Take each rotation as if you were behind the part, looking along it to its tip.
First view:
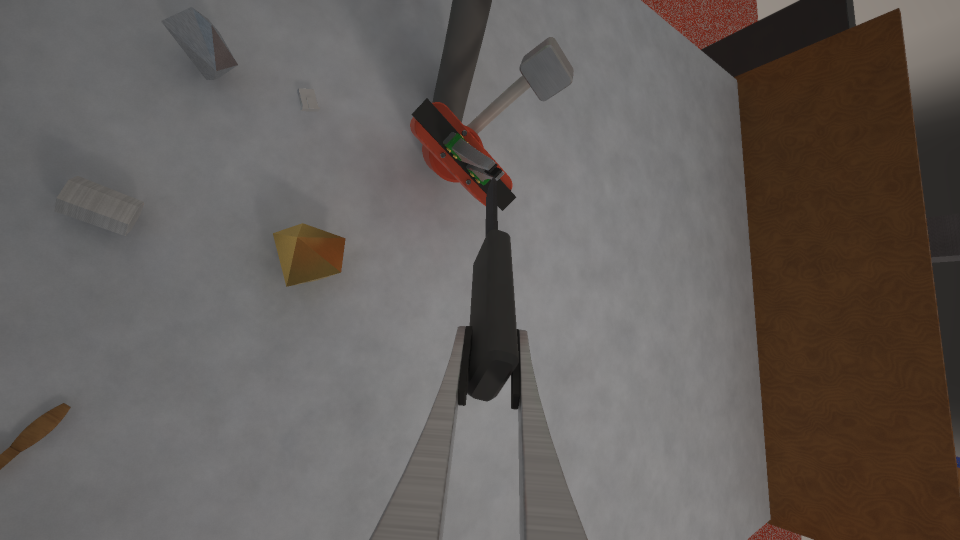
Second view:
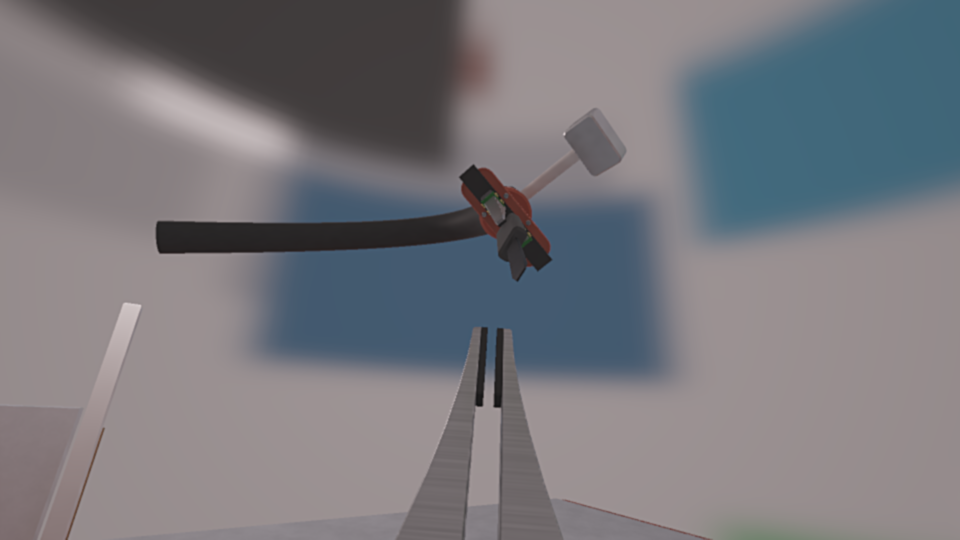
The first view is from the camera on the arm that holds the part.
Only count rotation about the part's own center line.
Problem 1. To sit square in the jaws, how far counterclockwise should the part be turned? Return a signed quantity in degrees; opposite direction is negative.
19
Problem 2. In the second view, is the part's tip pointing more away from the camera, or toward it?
Toward
